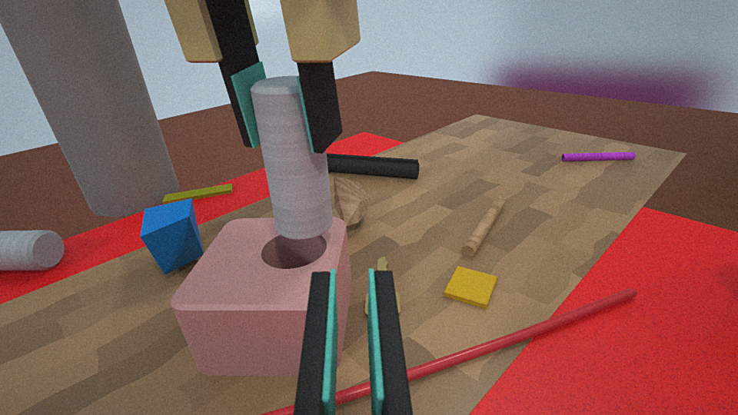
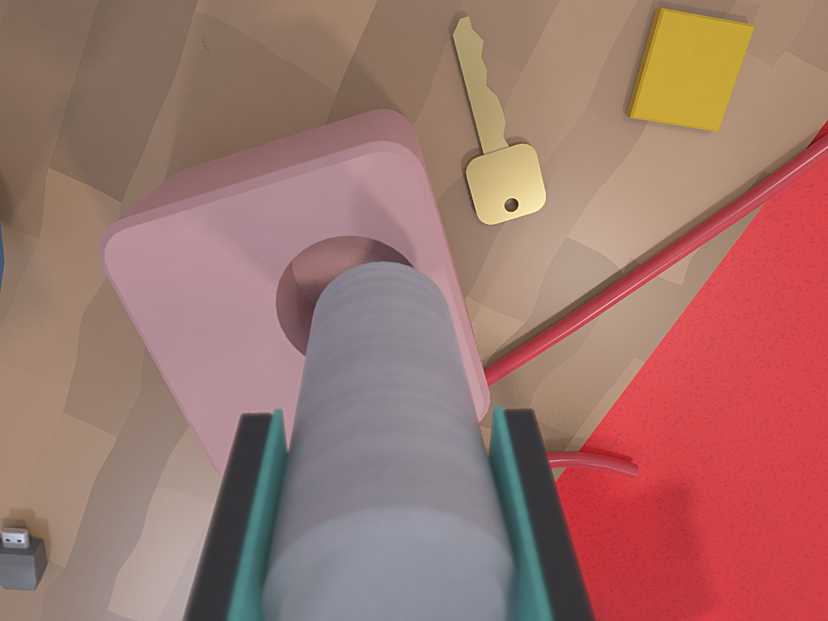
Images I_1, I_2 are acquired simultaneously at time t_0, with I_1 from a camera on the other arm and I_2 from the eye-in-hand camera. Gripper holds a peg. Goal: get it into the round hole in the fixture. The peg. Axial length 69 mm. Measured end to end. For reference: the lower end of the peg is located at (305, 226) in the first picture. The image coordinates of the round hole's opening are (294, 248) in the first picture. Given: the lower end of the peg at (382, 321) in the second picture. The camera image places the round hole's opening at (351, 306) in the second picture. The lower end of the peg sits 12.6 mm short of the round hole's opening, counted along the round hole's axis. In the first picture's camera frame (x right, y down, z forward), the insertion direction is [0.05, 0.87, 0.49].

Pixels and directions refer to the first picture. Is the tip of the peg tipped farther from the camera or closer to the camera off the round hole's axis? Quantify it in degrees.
farther, 1°

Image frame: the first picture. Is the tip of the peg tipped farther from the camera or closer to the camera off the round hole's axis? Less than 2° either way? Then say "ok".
ok

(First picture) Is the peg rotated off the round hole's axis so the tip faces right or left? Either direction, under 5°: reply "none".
none

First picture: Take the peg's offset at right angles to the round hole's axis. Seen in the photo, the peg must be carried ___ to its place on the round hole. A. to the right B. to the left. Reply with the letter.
B

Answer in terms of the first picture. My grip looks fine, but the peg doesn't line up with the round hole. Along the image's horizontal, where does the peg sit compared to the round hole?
To the right of it.
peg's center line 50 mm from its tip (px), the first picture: (291, 128)
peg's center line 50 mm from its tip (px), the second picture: (388, 493)
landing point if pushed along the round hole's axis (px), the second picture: (382, 295)
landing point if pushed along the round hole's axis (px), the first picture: (308, 247)
